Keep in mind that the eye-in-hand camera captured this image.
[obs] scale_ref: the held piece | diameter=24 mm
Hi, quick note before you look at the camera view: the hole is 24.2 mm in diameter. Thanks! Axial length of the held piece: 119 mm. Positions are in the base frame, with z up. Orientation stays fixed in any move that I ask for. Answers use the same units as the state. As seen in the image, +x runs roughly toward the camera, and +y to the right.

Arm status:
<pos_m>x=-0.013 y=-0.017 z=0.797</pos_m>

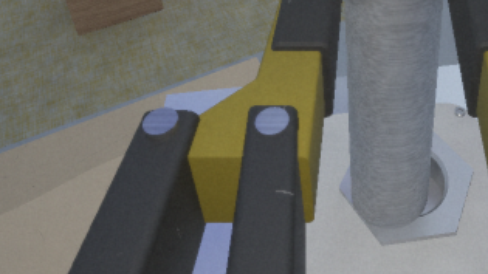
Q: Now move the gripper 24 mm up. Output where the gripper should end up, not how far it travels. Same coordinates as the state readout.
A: x=-0.013 y=-0.017 z=0.821
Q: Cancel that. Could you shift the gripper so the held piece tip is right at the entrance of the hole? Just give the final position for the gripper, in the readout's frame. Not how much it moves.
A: x=-0.017 y=-0.011 z=0.797
